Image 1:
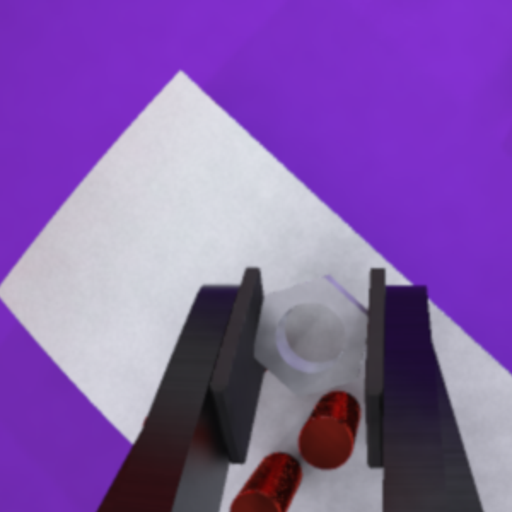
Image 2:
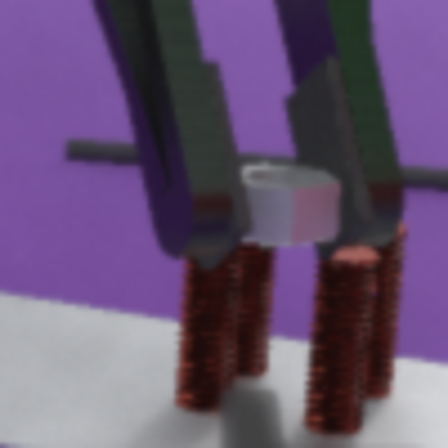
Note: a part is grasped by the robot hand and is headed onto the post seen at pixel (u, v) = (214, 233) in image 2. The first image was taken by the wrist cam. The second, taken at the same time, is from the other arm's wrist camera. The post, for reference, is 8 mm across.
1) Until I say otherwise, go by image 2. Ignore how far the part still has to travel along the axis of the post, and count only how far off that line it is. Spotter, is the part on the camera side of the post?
Yes
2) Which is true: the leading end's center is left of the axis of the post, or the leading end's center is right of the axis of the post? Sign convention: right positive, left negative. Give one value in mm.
7
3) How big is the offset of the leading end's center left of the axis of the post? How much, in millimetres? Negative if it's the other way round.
-7
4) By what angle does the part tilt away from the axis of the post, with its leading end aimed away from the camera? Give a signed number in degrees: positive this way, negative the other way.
-3
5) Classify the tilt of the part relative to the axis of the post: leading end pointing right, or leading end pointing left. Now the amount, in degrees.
1° right
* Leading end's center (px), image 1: x=317, y=330
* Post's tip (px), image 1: x=325, y=444
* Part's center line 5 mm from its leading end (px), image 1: x=312, y=335
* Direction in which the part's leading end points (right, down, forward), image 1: [0.00, 0.02, 1.00]
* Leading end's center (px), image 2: x=276, y=232
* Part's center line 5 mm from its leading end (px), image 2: x=278, y=191
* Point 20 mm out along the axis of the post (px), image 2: x=225, y=76
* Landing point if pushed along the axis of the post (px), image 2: x=273, y=268
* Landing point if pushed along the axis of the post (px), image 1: x=320, y=328
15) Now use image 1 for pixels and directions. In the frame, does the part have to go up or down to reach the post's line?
It has to go down in the frame.
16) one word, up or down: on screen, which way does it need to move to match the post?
down
